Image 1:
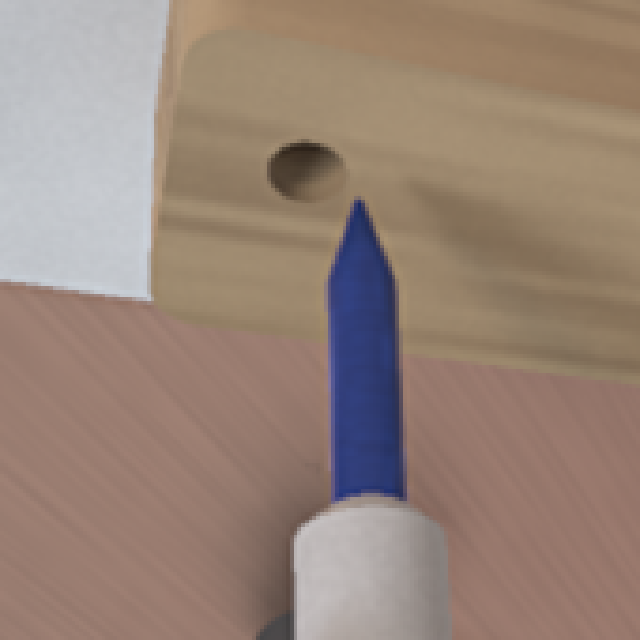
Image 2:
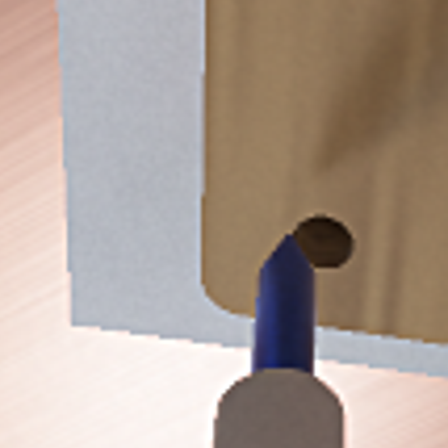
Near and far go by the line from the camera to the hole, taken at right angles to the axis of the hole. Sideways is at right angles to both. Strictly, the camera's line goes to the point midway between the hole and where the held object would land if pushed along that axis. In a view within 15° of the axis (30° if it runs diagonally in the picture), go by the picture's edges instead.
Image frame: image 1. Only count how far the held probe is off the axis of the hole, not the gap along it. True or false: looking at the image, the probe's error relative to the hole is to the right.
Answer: True

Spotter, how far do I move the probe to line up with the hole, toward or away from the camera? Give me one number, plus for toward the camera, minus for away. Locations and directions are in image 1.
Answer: -1.8 mm

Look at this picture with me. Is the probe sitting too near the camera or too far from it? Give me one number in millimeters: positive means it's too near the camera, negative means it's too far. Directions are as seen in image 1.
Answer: +1.8 mm

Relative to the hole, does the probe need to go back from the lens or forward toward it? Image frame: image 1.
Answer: Back from the lens, 1.8 mm.

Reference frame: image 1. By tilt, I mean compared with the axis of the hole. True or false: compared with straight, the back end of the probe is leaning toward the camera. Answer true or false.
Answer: false

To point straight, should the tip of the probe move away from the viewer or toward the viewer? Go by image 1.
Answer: away
